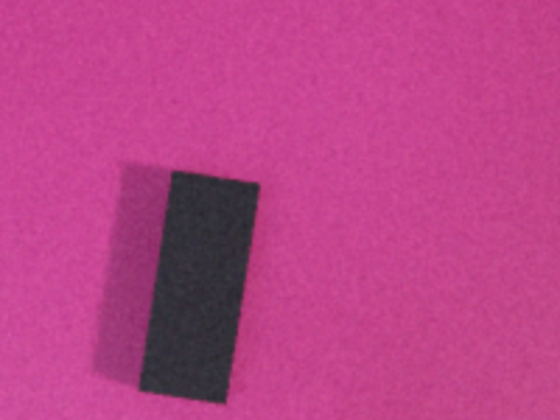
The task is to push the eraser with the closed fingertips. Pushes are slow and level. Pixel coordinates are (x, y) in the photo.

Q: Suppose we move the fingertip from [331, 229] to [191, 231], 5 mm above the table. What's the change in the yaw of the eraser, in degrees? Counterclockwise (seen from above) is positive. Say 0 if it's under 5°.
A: 41

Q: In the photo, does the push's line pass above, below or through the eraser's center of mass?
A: Above it

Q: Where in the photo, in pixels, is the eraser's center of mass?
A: [199, 290]

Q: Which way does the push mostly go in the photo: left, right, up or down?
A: left
